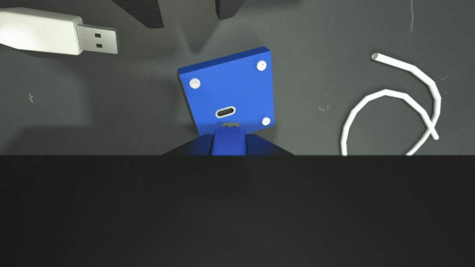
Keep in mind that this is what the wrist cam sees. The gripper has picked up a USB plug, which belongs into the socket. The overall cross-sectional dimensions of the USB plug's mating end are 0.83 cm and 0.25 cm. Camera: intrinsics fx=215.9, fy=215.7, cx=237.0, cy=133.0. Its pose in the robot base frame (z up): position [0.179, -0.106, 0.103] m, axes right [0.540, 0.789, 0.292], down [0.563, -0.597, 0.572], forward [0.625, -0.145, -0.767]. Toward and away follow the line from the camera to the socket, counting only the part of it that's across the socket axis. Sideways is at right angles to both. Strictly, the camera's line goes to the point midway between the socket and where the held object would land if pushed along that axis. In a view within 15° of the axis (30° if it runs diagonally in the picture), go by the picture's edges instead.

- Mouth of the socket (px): (225, 112)
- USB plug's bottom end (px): (230, 124)
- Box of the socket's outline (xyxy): [217, 108, 233, 116]
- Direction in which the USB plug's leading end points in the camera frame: [0.00, -0.62, 0.78]
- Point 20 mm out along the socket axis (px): (236, 134)
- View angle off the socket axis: 33°
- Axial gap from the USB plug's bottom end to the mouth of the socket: 10.3 mm
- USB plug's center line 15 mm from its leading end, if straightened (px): (239, 143)
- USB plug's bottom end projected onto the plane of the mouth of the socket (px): (225, 113)
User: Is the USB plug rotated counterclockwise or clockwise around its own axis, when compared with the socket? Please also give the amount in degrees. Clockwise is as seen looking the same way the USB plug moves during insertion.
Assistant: 9° clockwise
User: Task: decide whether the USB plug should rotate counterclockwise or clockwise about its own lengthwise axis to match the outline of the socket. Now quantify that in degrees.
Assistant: 9° counterclockwise
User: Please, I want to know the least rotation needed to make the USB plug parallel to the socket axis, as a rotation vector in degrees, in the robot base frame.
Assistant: [-15, 8, 0]
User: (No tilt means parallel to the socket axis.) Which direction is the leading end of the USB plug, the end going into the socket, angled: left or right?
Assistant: right
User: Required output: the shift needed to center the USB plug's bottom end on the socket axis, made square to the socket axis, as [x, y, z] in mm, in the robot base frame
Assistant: [-0.8, 0.8, 0.0]
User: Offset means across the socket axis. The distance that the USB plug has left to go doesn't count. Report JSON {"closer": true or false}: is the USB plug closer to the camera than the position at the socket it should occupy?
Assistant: {"closer": false}
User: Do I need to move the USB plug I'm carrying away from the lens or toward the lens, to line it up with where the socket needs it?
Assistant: I need to move it toward the lens.
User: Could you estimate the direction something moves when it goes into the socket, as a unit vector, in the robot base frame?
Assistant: [0.00, 0.00, -1.00]
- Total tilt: 17°
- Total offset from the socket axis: 1.1 mm
